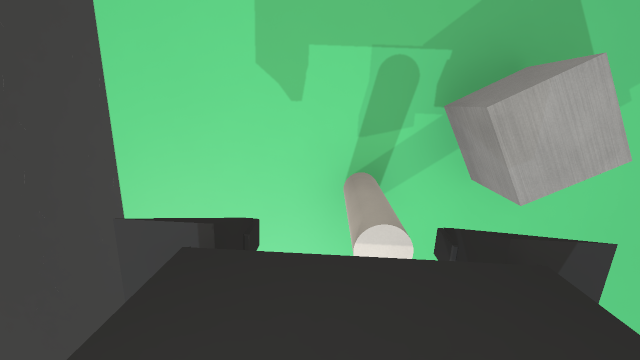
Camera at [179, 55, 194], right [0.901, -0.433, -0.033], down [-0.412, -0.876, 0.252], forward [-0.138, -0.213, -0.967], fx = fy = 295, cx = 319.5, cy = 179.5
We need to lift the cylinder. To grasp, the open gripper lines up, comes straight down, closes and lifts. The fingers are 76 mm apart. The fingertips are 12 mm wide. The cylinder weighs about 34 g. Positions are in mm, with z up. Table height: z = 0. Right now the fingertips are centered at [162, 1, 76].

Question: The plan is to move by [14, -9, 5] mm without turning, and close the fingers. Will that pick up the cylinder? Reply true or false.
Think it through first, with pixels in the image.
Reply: Open fingertips: [295, 242] and [477, 251]
Their height above the table: 81 mm
Way in: clear.
The fingers overlap it by 7 mm from their tips.
Width at the pads: 22 mm
Once gripped, the pads press on it head-on.
Weight: about 34 g
Center of mass: [368, 212], 1 mm horizontally from the middle of where it's gripped
The pads can hold that.
Answer: true

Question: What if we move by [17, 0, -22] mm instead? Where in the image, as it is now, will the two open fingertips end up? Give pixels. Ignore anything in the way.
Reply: [300, 199] and [453, 207]

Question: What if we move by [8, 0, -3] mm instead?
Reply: [277, 222] and [451, 230]

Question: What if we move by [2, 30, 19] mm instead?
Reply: [210, 180] and [427, 190]

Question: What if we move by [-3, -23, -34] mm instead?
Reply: [288, 242] and [423, 249]

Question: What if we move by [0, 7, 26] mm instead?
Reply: [232, 246] and [454, 258]

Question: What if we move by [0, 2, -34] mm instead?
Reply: [272, 201] and [411, 208]

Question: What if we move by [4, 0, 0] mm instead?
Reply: [268, 227] and [445, 236]

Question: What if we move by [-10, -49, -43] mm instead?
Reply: [299, 275] and [422, 281]
